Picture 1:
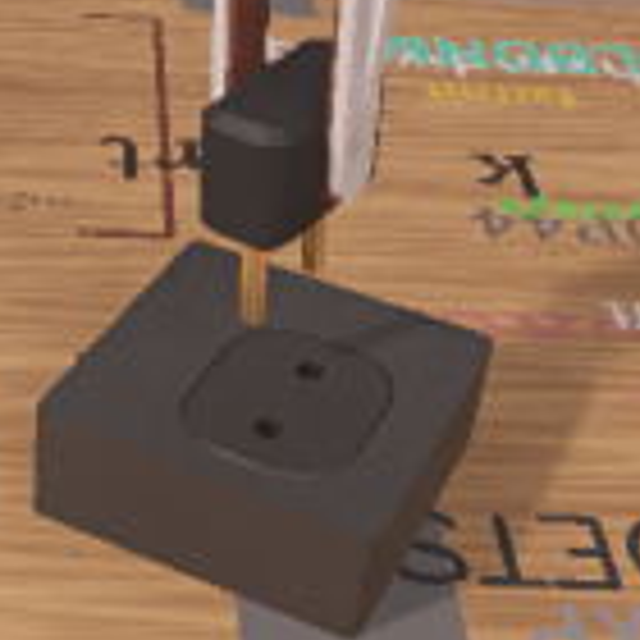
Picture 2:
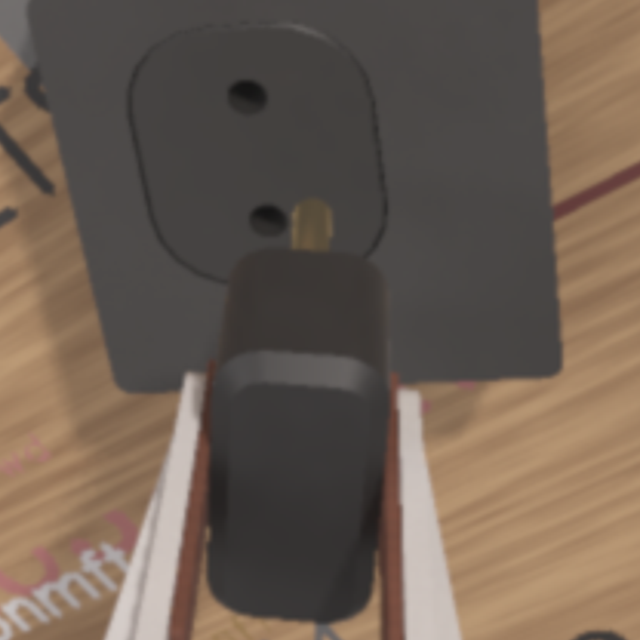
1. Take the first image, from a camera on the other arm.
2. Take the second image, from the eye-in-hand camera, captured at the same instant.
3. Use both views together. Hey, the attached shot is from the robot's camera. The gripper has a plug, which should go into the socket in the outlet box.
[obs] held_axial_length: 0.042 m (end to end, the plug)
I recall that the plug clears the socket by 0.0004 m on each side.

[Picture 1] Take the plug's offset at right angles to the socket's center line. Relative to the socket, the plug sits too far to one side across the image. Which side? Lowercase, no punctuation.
left
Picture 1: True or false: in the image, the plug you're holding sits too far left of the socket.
True
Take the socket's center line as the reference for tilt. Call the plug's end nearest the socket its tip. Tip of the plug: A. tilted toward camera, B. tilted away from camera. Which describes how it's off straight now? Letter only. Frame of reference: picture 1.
B
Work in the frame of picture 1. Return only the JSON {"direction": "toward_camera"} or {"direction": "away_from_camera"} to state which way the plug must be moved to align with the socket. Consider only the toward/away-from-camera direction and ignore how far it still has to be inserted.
{"direction": "toward_camera"}
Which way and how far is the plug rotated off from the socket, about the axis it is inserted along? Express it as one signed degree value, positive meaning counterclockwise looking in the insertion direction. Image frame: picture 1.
-10°
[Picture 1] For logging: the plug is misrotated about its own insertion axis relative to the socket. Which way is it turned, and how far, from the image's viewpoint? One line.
clockwise 10 degrees
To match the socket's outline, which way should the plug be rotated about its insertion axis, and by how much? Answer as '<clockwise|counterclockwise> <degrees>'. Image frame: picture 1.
counterclockwise 10
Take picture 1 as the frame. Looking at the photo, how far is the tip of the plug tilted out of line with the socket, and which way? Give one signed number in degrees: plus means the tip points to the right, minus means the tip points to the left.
4°
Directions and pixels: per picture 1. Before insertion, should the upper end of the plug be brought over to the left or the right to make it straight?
right
